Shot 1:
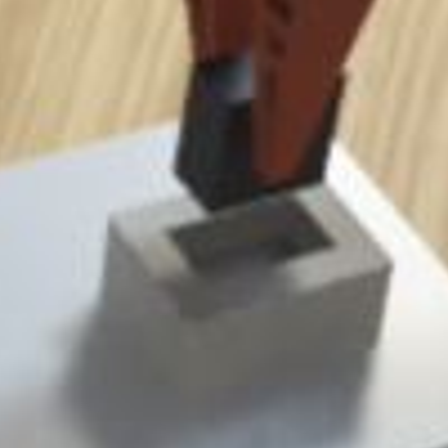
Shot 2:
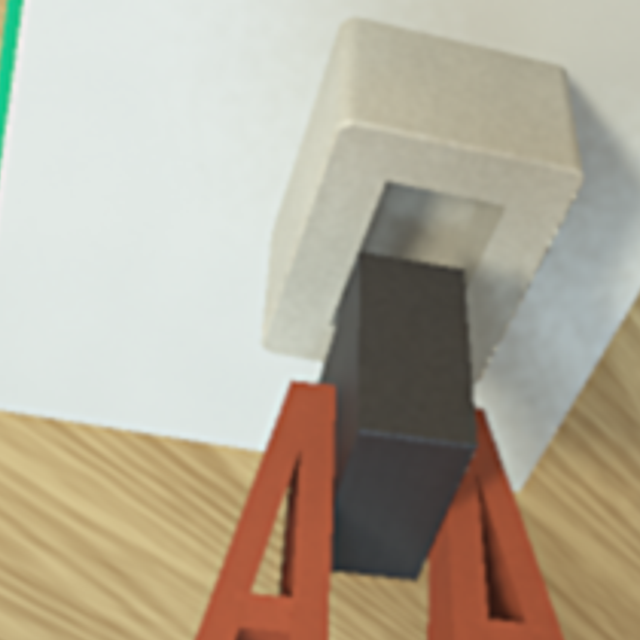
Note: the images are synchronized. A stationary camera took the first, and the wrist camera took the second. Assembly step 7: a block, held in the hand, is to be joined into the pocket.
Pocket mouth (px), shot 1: [250, 238]
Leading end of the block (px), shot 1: [247, 179]
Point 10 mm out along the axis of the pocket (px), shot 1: [257, 190]
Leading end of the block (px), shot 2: [387, 329]
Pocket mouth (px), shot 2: [414, 268]
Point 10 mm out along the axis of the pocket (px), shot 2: [415, 338]
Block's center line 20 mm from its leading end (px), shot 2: [389, 490]
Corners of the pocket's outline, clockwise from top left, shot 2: [385, 180], [506, 206], [439, 346], [328, 326]
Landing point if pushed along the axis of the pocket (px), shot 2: [387, 261]
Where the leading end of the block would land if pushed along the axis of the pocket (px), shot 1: [241, 225]
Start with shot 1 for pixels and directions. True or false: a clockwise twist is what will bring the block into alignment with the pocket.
True
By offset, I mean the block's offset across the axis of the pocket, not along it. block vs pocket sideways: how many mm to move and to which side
1.7 mm, right
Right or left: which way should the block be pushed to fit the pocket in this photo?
It should be pushed to the right.
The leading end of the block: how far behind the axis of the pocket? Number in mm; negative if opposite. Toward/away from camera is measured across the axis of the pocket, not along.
2.6
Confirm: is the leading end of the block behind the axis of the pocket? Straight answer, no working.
Yes
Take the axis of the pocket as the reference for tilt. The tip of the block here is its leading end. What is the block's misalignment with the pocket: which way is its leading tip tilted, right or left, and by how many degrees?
Left, 2 degrees
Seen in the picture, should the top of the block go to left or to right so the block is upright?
left
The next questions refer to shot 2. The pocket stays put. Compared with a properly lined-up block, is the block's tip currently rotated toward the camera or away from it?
The tip is rotated 2° away from the camera.
